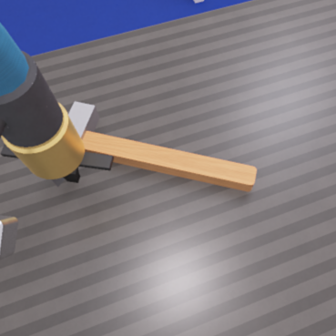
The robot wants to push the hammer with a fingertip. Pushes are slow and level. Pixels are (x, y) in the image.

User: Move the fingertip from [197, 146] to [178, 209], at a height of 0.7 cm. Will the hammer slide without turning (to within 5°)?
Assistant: No
